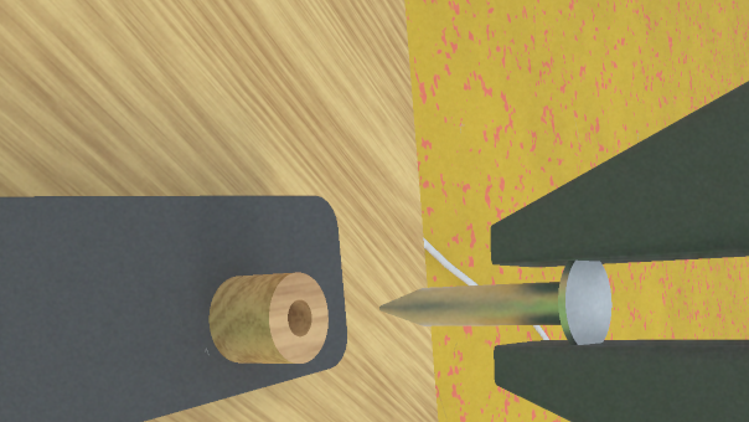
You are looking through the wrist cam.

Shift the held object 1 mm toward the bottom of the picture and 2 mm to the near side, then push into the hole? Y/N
No. Tilt the held object's rear end 6.8° to the far side, pivoting on its tip. Then make that move, and push it straight in.
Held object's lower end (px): (381, 308)
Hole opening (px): (300, 318)
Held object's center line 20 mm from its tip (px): (489, 305)
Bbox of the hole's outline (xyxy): [287, 299, 311, 336]
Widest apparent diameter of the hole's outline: 37 px
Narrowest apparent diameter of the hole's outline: 24 px
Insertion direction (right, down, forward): [-0.83, 0.03, 0.55]
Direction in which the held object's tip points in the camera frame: [-0.76, 0.02, 0.65]
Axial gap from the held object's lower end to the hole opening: 14 mm
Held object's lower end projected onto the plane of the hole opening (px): (309, 310)
